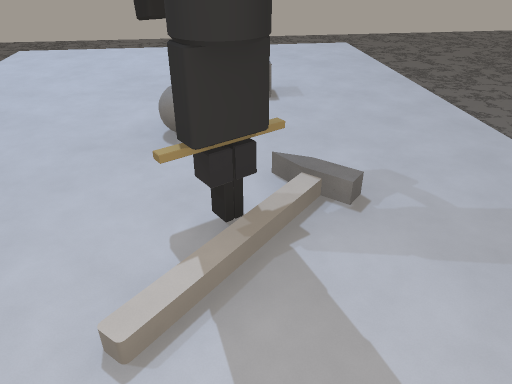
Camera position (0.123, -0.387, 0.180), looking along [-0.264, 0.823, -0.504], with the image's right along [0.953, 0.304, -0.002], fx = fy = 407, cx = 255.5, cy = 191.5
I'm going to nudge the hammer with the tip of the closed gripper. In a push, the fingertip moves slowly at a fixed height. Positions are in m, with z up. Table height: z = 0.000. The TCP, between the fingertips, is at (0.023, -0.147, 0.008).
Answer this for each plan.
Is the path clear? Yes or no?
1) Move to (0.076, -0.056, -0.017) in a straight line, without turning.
No
